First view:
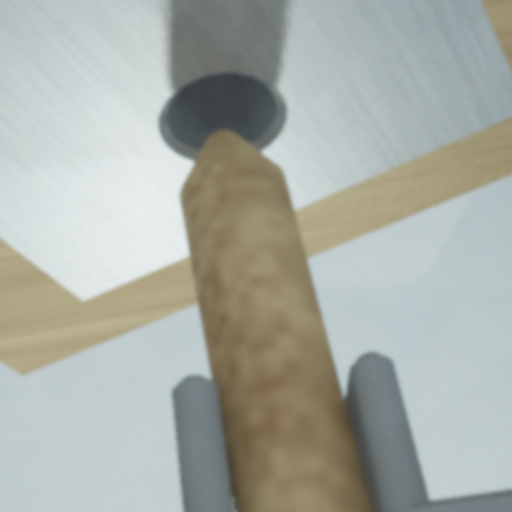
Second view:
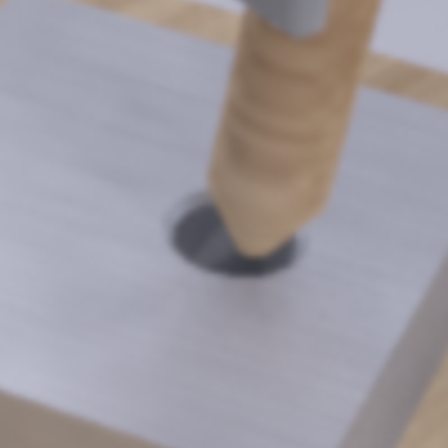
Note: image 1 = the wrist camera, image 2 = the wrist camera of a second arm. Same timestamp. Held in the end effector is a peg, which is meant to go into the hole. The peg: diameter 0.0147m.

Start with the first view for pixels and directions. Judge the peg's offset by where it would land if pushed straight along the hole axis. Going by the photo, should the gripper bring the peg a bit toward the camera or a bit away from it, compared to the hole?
A bit toward the camera, 3.4 mm.
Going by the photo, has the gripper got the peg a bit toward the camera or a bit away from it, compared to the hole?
A bit away from the camera, 3.4 mm.
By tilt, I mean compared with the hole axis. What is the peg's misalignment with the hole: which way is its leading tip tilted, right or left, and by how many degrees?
Left, 2 degrees
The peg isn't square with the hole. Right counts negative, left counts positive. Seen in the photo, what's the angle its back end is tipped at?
-2°
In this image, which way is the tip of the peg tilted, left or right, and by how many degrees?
Left, 2 degrees
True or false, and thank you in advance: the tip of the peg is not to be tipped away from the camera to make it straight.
False
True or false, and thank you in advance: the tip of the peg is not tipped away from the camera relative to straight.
True
